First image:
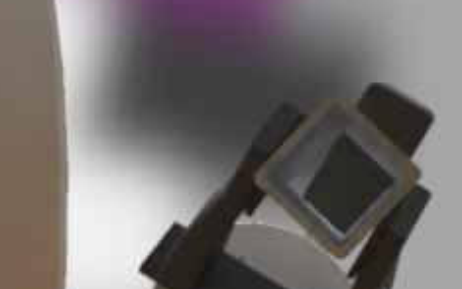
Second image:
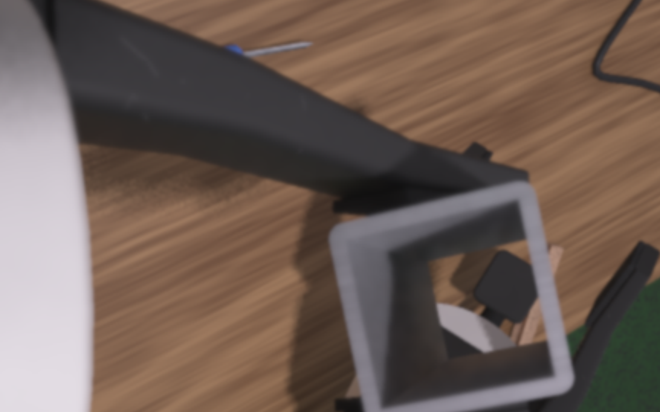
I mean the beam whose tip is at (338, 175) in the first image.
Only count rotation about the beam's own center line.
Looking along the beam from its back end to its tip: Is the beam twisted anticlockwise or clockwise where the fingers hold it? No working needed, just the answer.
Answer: Anticlockwise
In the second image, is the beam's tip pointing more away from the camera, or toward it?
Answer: Away
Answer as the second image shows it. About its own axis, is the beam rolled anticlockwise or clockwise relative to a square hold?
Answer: Anticlockwise
